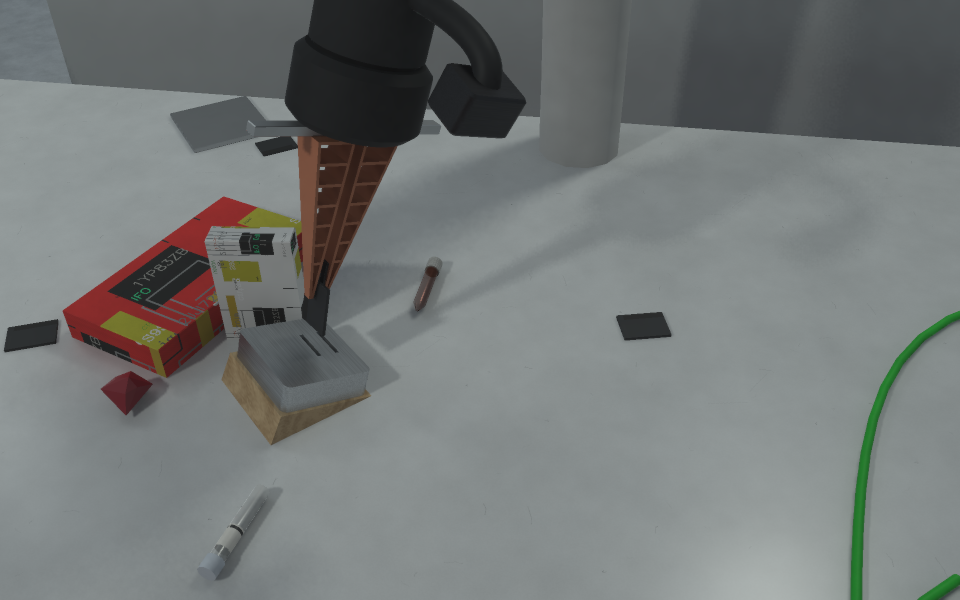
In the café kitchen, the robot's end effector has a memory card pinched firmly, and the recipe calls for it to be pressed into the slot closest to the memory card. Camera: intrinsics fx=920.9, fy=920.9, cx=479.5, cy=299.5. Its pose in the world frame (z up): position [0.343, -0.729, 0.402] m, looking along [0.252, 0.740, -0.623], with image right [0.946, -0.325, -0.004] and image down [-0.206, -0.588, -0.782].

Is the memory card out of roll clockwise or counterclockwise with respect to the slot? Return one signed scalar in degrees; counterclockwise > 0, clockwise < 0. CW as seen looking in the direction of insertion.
2

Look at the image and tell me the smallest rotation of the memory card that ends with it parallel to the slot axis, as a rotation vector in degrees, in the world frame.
[1, 3, -1]

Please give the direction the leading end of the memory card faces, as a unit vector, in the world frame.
[-0.23, -0.11, -0.97]

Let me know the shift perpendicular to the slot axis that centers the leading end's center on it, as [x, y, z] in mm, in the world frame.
[0.1, -0.1, 0.0]

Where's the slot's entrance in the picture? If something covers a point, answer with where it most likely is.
[310, 345]

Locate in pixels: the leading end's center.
[313, 326]

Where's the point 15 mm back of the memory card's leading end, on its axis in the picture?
[315, 305]

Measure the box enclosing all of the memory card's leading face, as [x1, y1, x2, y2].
[301, 317, 325, 336]

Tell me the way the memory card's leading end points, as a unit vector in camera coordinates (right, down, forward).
[-0.17, 0.87, 0.46]

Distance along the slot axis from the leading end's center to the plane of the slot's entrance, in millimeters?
13.6 mm

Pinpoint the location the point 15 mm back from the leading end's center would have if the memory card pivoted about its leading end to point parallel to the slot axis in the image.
[316, 305]

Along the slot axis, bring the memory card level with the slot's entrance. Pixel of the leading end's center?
[310, 345]
